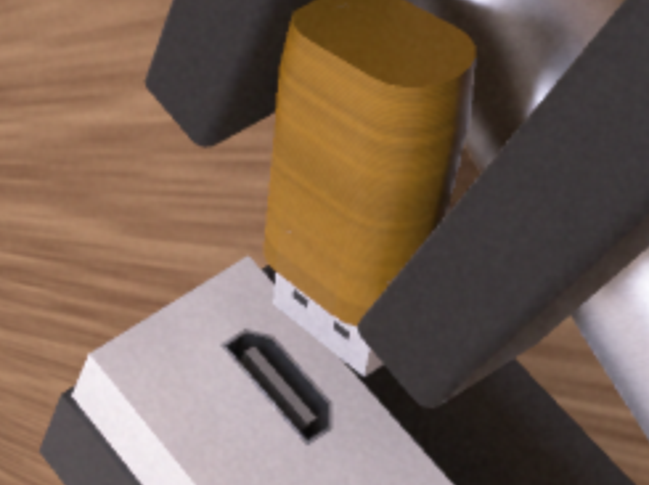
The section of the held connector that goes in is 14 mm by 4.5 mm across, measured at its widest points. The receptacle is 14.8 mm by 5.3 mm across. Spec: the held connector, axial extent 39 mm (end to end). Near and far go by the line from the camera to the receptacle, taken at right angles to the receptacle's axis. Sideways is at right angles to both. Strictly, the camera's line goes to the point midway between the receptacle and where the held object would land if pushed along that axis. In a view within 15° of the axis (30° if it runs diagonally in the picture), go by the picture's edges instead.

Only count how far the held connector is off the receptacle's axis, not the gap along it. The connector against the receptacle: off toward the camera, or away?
away
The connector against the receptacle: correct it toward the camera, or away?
toward the camera
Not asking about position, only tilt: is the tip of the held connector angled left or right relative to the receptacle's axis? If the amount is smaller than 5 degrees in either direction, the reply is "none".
Right
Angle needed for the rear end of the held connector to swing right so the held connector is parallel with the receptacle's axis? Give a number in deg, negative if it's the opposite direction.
19
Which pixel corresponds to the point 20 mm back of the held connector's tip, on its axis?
x=354, y=195
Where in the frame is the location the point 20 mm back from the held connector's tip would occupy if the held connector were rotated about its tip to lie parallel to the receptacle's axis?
x=408, y=235
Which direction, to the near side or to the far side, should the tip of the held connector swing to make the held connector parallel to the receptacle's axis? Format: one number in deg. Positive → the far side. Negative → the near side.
4
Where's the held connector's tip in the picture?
x=332, y=330
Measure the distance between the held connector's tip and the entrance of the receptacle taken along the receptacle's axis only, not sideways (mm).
9.8
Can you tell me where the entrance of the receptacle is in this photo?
x=282, y=381
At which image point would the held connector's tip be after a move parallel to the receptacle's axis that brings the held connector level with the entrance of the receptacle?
x=302, y=368
